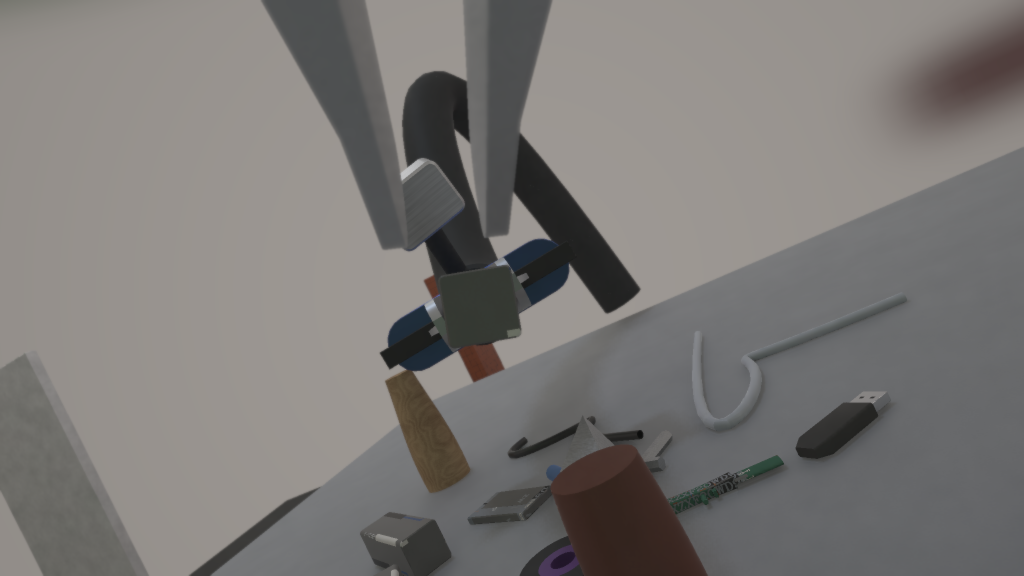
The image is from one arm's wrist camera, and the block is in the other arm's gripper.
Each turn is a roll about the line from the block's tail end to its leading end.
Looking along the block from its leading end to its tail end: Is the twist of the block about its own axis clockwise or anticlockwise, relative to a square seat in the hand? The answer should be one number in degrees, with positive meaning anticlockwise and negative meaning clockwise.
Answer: -21

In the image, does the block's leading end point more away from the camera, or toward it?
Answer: toward
